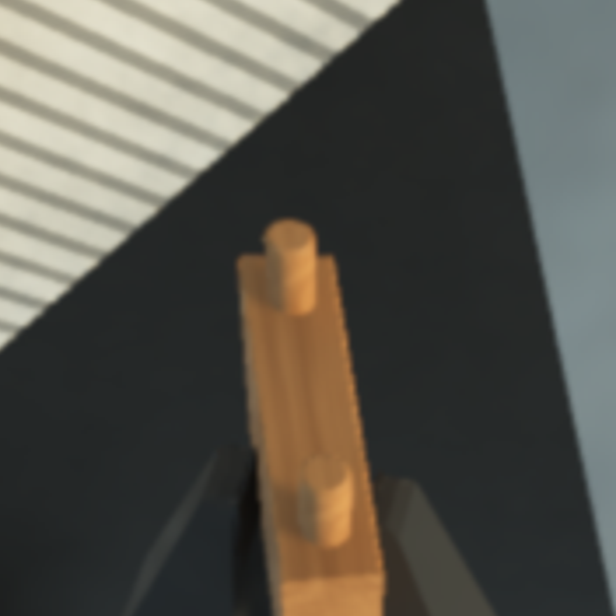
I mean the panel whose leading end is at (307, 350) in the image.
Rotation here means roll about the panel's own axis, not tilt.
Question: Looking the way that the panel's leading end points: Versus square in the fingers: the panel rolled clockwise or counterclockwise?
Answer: clockwise
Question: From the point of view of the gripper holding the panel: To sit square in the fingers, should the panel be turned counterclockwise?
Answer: yes
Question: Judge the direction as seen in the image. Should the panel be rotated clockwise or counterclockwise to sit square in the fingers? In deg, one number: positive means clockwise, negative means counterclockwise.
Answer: 19.5
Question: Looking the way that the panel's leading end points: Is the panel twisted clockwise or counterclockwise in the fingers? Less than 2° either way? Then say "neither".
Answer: clockwise
